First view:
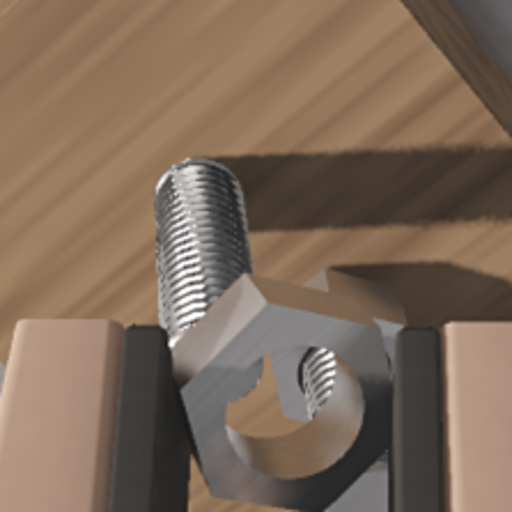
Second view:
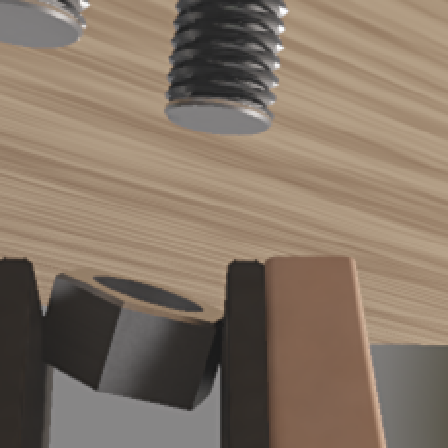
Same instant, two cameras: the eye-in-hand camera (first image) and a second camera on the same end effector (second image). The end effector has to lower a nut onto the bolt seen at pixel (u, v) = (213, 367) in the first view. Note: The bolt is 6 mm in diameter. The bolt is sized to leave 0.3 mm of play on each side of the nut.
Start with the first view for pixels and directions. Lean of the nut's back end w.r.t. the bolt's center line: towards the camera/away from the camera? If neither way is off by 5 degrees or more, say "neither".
towards
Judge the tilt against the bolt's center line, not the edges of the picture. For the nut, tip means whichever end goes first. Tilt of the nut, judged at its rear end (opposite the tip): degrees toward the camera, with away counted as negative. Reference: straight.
14.7°
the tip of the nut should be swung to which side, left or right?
right
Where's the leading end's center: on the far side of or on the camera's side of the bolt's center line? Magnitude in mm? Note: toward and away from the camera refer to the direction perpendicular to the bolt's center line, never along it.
5.5 mm to the camera's side
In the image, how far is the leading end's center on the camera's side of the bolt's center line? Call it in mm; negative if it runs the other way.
+5.5
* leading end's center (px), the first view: (270, 375)
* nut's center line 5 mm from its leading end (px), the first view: (295, 412)
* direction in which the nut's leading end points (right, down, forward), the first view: [-0.28, -0.44, 0.86]
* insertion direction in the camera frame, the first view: [-0.12, -0.67, 0.73]
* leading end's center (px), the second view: (148, 293)
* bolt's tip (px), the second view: (216, 121)
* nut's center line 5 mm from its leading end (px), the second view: (124, 374)
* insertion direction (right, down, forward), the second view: [0.13, -0.99, 0.01]
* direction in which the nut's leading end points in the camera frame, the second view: [0.29, -0.92, -0.25]
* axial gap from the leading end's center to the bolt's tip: 8.8 mm
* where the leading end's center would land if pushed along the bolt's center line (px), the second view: (167, 141)
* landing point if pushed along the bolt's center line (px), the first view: (257, 279)
